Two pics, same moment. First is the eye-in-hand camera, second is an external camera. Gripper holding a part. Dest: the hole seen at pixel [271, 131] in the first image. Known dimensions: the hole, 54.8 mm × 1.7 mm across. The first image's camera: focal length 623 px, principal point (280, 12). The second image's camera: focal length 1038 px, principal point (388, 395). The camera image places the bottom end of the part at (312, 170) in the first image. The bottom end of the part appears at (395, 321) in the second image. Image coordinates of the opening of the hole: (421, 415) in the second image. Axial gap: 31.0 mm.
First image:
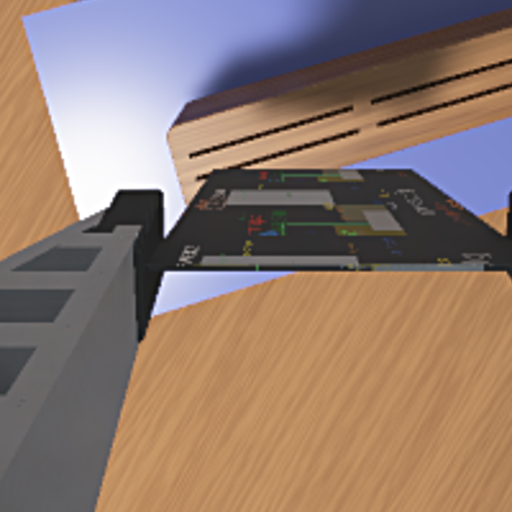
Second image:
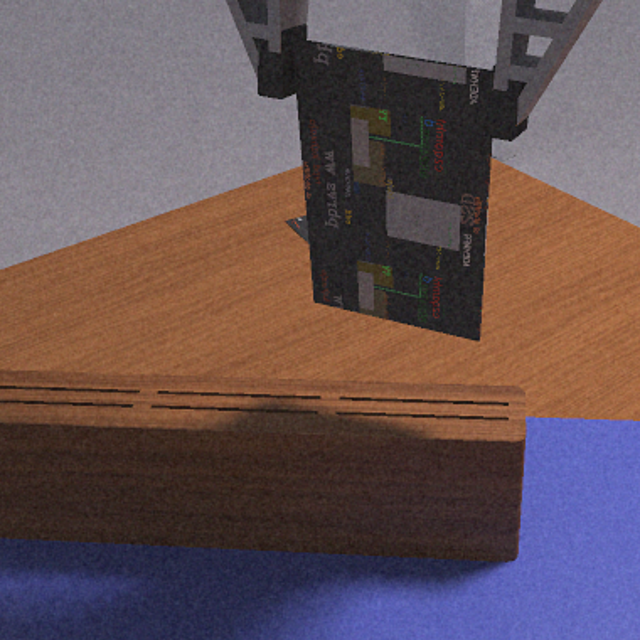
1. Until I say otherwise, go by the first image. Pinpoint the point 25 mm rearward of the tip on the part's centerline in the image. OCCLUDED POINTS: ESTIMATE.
(318, 187)
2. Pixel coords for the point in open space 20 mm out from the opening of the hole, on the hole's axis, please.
(274, 145)
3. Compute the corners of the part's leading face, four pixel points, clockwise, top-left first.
(218, 168), (406, 168), (406, 172), (218, 172)
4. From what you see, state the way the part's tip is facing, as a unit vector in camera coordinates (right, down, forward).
[0.00, 0.10, 1.00]
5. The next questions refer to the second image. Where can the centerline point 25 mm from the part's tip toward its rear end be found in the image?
(394, 254)
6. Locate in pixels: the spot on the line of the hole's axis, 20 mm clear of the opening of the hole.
(420, 364)
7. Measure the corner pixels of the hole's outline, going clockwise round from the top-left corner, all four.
(338, 411), (506, 417), (506, 420), (337, 414)
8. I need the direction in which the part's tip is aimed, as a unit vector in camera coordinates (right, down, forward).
[0.02, 0.72, 0.70]
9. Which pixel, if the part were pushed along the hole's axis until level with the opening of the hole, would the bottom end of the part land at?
(397, 401)
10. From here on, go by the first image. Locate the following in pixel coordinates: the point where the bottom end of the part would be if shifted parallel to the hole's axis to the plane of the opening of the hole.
(302, 145)
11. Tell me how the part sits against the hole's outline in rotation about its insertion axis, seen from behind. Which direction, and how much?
Clockwise, 16 degrees
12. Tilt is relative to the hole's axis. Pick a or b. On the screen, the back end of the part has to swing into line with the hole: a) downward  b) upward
a
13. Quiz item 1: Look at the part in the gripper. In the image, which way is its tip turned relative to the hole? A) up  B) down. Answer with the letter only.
B
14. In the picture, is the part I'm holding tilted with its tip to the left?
No
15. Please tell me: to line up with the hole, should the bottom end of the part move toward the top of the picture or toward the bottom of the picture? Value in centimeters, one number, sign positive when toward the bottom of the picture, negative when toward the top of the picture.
-0.46
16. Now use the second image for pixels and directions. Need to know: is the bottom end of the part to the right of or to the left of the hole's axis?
Left
